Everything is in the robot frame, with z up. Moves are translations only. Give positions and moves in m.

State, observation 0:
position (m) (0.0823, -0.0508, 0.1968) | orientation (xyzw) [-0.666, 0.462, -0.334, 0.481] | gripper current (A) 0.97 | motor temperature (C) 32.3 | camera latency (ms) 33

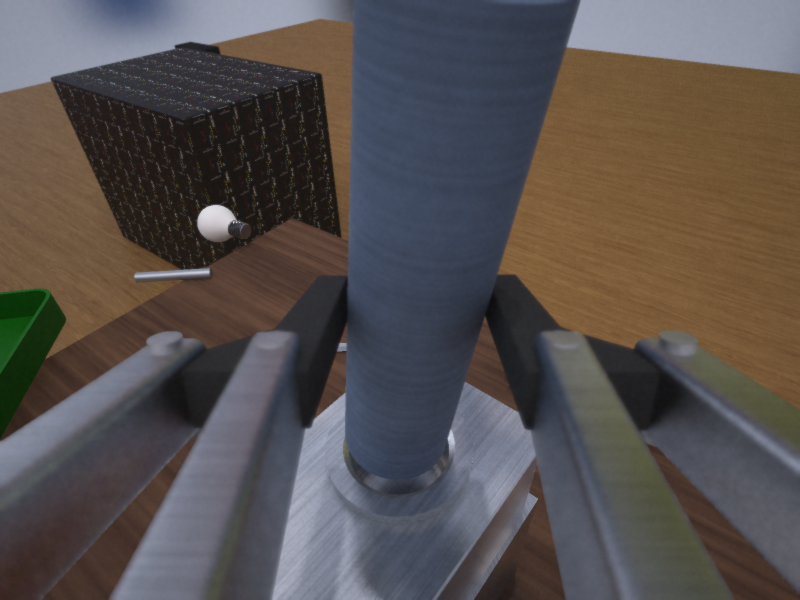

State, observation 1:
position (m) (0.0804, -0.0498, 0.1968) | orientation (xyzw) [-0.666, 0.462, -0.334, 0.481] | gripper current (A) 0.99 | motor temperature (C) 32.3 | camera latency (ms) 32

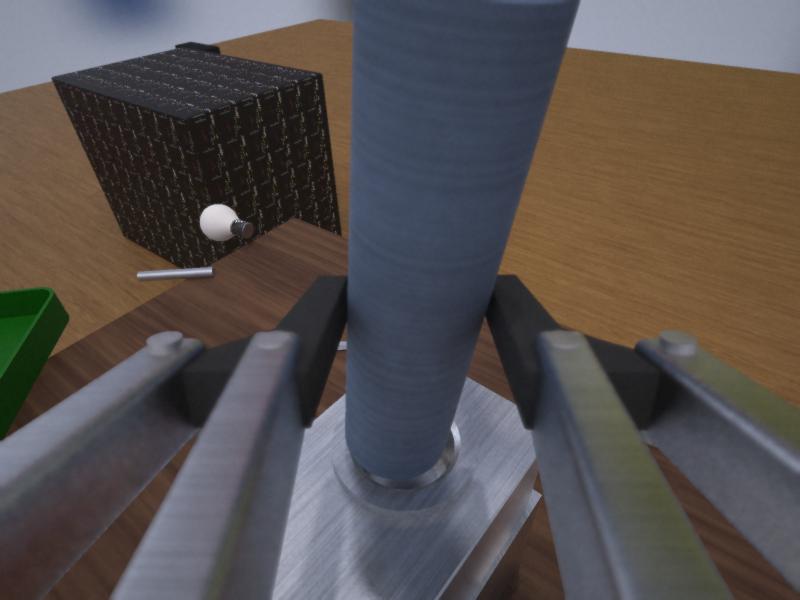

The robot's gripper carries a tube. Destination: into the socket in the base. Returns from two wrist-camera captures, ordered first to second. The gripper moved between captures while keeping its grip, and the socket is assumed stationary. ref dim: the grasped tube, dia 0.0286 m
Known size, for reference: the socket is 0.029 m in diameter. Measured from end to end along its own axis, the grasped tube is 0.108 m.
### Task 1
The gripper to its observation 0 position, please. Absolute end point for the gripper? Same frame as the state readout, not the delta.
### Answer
(0.0823, -0.0508, 0.1968)
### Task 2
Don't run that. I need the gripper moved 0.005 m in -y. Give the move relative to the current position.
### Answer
(0.0000, -0.0050, 0.0000)
